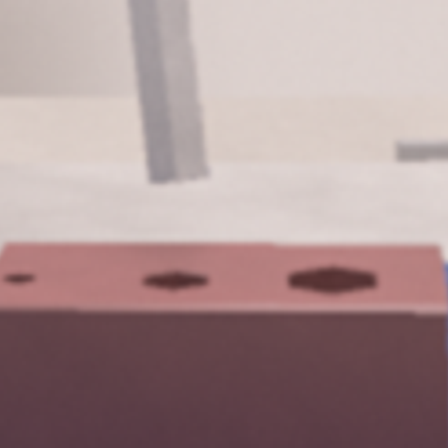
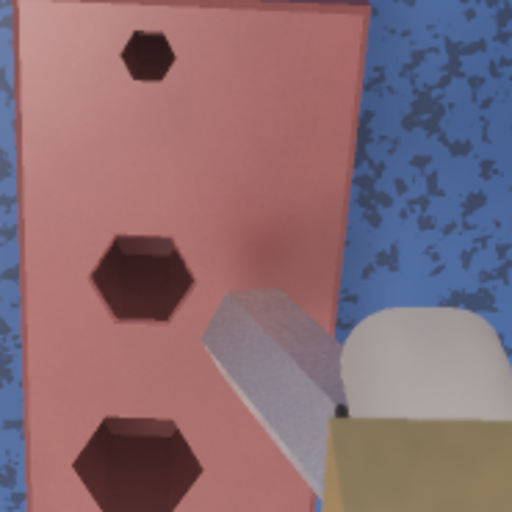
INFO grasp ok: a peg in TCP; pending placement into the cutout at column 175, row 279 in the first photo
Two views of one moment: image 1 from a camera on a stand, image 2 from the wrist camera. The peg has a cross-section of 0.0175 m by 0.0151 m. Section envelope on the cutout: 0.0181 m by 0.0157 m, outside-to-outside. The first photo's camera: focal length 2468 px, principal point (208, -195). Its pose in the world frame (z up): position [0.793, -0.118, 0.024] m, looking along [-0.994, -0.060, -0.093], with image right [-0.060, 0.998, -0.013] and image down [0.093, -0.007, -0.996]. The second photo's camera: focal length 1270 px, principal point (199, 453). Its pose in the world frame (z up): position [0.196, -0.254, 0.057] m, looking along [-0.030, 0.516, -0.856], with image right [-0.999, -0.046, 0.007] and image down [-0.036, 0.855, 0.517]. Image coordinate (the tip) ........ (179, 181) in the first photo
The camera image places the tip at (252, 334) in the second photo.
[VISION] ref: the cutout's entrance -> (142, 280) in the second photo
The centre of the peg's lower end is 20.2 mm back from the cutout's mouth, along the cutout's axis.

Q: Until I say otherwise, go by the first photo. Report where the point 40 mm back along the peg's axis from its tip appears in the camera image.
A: (161, 25)

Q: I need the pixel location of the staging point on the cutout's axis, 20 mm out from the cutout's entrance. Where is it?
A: (174, 200)

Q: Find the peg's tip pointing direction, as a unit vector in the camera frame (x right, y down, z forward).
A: [0.12, 0.98, -0.16]

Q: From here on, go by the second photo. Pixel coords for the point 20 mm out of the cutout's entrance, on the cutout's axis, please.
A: (138, 329)

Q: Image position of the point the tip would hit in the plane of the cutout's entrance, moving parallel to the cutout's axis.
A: (247, 284)

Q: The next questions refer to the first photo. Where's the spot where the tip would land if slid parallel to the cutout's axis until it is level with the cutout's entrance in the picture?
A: (180, 258)

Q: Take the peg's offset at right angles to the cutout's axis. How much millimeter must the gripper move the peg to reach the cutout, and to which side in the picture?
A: 1 mm to the left

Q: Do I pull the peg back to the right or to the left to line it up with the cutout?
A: left

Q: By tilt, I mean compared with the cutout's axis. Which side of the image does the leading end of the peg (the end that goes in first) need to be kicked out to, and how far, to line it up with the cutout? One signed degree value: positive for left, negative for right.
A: 6°

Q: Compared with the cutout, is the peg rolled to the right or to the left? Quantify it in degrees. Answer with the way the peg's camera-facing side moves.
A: right, 2°

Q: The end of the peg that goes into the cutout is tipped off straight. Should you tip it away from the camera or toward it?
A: away

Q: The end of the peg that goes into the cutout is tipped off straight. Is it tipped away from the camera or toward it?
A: toward

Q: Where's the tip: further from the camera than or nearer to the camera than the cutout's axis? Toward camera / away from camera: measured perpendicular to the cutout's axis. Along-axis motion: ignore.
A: further

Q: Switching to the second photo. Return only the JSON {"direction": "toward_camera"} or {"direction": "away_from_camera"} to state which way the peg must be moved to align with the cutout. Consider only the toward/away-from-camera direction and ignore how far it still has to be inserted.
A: {"direction": "toward_camera"}

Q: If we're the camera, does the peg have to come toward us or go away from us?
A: toward us
